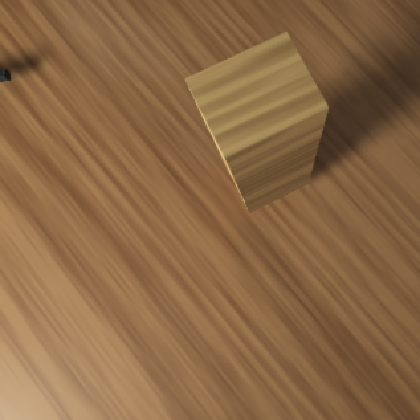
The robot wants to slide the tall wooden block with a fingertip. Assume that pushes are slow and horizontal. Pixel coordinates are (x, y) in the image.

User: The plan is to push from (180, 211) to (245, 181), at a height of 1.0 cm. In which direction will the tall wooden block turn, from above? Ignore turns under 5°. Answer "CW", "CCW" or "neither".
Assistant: neither
